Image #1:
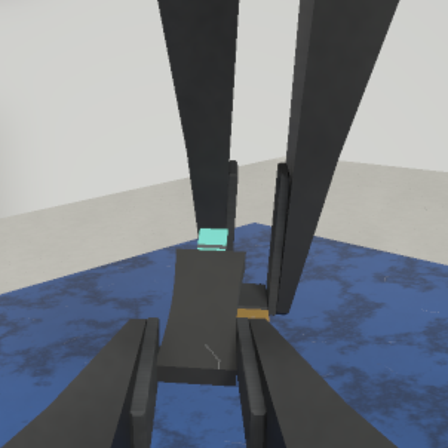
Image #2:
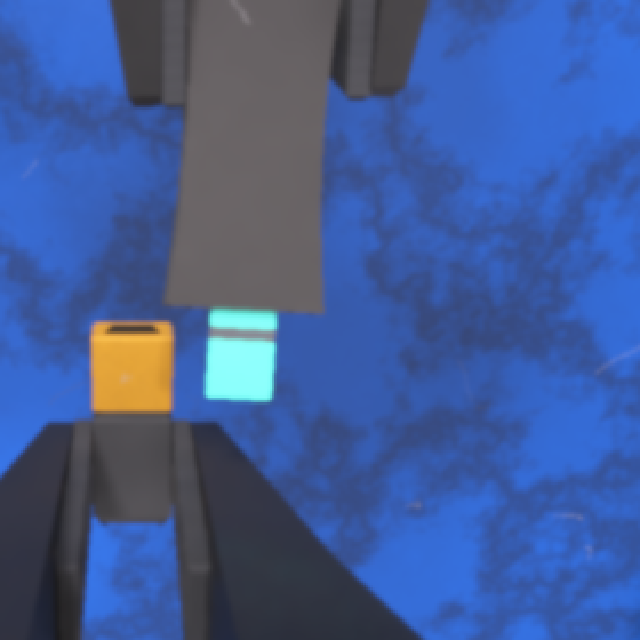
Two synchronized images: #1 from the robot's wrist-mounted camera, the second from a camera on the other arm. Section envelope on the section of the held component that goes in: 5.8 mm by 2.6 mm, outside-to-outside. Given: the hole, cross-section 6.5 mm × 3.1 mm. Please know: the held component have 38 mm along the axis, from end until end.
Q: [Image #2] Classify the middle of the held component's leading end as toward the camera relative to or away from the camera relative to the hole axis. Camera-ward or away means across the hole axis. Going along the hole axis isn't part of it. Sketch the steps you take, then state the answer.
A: Image #2: tip at (236, 397), hole at (132, 329)
Image #1: tip at (214, 233), hole at (249, 338)
Let g be the gap along the axis, d the offset away from image #2's camera, and s the offset to the right in image #2
s ≈ 10.5 mm
In image #2 it looks -6.2 mm out along the axis: 0.95 g + 0.31 d - 0.01 s = -6.2
In image #1 it looks -22.4 mm out along the axis: 0.52 g + 0.84 d - 0.14 s = -22.4
Solving: g = 2.1 mm, d = -26.2 mm
Answer: toward
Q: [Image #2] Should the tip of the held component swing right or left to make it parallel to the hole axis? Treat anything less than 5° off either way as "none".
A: none
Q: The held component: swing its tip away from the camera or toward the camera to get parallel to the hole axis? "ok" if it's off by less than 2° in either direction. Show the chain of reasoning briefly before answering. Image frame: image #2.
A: If it were straight, the held component would be seen about 69° from end-on
It's seen about 86° from end-on
Its back end leans 86 - 69 = 17° away from the camera, so its tip points toward the camera
Answer: away
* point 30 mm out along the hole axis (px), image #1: (254, 420)
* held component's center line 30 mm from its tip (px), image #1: (200, 340)
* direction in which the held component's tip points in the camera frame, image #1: [0.10, -0.70, 0.71]
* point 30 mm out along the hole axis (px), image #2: (132, 57)
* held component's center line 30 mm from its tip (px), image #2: (256, 61)
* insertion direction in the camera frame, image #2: [0.00, 0.95, 0.32]
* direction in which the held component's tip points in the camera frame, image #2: [-0.06, 1.00, 0.03]
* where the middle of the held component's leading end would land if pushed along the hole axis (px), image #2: (235, 419)
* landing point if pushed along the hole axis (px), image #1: (214, 229)
